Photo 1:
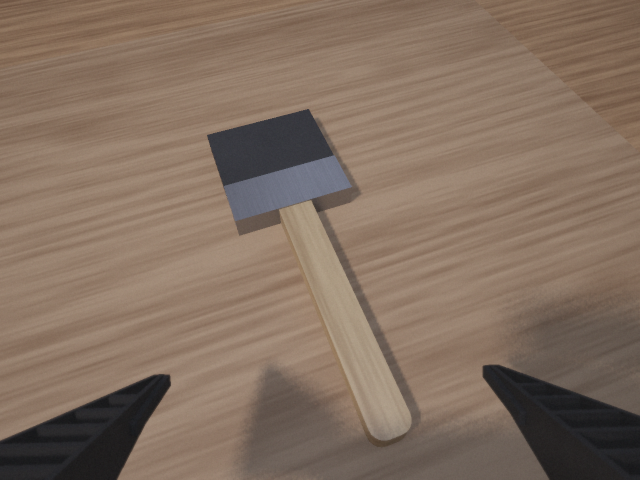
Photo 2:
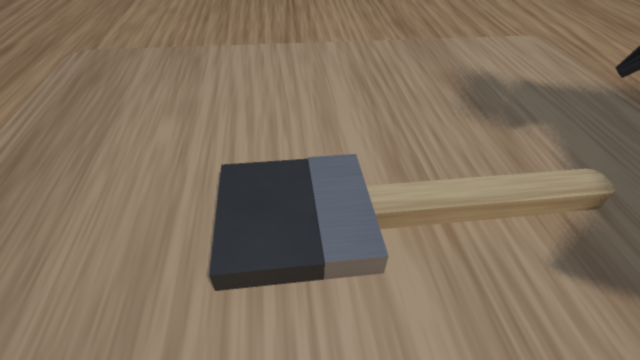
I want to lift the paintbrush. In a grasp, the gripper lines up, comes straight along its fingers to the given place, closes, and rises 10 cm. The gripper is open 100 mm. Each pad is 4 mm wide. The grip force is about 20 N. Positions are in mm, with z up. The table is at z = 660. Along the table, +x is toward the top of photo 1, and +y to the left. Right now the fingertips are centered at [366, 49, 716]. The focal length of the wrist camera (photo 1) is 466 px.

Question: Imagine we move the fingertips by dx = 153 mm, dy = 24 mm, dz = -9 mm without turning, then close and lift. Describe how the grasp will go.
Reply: The fingers miss it, and close on air.

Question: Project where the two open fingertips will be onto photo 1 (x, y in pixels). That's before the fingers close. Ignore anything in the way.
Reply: [183, 98] and [373, 92]

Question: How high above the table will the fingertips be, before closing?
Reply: 47 mm

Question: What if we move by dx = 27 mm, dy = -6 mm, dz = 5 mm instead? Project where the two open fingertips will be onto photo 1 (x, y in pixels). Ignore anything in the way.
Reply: [199, 297] and [488, 288]

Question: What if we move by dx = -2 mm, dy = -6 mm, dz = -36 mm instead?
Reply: [211, 416] and [473, 408]

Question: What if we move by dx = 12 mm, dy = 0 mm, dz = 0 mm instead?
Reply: [176, 344] and [474, 336]

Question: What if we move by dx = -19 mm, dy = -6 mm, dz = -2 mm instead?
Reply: [182, 443] and [513, 434]

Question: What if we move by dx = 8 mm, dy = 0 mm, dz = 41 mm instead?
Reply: [132, 296] and [516, 285]
